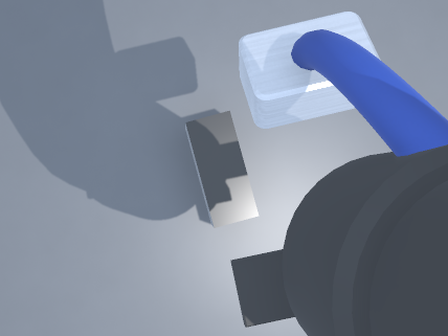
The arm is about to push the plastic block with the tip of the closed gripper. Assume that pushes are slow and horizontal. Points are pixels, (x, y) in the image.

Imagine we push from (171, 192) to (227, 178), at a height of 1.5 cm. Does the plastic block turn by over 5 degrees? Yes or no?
Yes
